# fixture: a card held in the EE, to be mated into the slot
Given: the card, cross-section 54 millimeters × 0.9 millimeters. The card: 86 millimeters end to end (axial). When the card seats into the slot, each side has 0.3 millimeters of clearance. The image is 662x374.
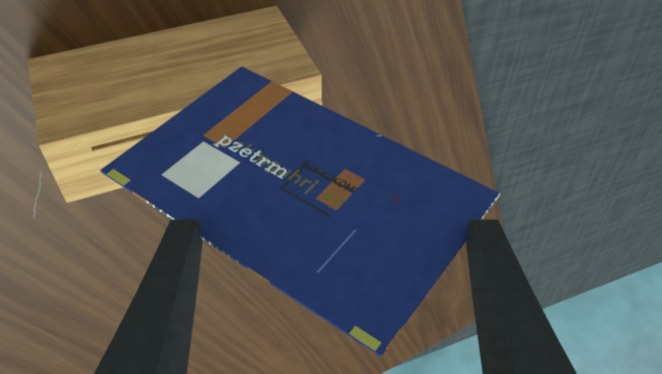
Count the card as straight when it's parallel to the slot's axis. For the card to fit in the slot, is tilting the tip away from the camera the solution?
Yes
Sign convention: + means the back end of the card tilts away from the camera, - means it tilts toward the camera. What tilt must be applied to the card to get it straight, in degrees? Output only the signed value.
-4
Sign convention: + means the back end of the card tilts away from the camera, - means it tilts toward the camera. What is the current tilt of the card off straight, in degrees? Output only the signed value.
+4
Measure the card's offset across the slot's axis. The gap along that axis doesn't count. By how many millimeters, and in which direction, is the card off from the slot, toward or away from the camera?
18 mm toward the camera
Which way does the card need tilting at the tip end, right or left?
Right
